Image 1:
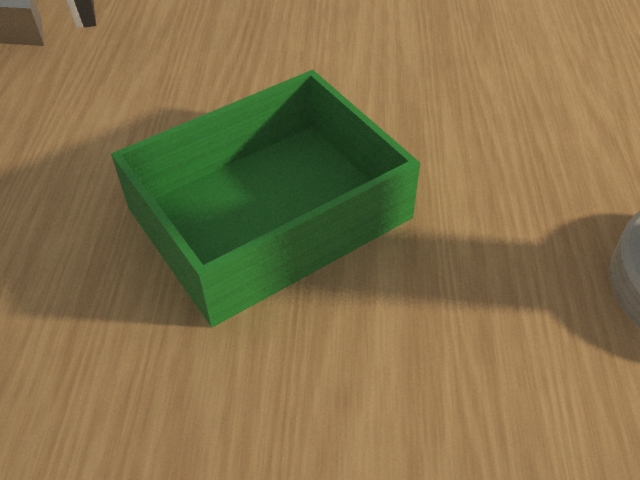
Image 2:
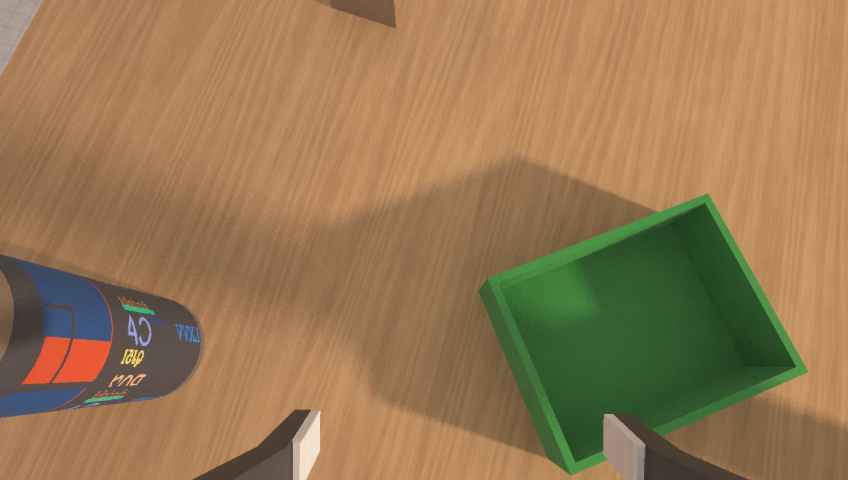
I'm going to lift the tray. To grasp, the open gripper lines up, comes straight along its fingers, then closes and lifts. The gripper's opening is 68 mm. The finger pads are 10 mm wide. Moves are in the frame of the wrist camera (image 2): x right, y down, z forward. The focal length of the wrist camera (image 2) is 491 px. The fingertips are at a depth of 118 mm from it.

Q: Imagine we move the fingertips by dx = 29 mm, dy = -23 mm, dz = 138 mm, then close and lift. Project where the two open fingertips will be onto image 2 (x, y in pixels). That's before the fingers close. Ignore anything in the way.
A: [431, 283] and [561, 284]

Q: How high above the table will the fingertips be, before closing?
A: 19 mm

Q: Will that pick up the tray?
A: Yes.

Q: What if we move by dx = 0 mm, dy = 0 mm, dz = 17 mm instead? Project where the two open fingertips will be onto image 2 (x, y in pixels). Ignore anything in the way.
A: [333, 406] and [580, 409]

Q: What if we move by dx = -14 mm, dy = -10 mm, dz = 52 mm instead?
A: [311, 342] and [506, 344]

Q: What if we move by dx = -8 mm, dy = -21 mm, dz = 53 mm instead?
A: [329, 310] and [524, 313]

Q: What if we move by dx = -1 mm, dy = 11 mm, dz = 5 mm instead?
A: [319, 469] and [591, 472]

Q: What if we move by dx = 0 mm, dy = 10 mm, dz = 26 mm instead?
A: [339, 429] and [570, 432]

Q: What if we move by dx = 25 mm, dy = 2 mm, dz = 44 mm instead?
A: [425, 385] and [631, 387]

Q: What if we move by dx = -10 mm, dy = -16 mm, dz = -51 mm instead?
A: [168, 460] and [668, 465]
